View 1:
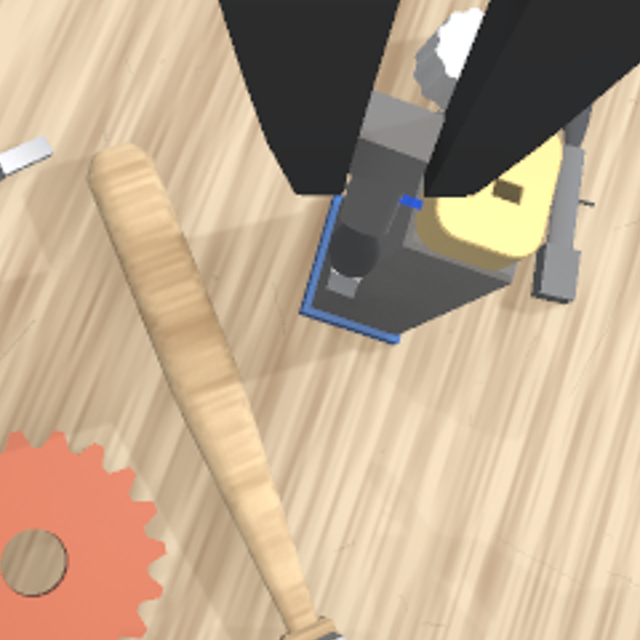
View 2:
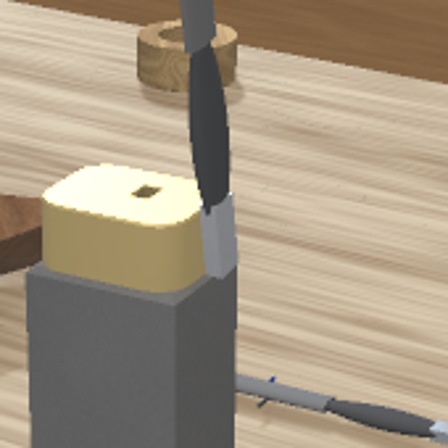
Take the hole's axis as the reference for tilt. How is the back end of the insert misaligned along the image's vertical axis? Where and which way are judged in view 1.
Tilted up

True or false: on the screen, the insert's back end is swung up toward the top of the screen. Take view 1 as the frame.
True

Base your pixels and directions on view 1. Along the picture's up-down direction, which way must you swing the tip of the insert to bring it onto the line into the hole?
Upward

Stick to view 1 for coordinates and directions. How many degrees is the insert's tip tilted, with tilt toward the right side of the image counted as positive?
10°

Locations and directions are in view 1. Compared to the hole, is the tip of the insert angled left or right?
Right.

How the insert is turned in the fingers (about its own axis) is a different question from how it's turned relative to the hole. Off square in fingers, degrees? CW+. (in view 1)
+21°

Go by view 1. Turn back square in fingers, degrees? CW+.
-21°

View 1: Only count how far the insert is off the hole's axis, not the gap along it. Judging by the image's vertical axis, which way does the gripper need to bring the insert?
Up

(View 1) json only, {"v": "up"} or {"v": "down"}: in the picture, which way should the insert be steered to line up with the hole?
{"v": "up"}

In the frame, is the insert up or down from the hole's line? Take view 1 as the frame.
It's down from the line in the frame.

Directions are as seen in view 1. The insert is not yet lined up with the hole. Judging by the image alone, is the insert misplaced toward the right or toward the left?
Toward the left
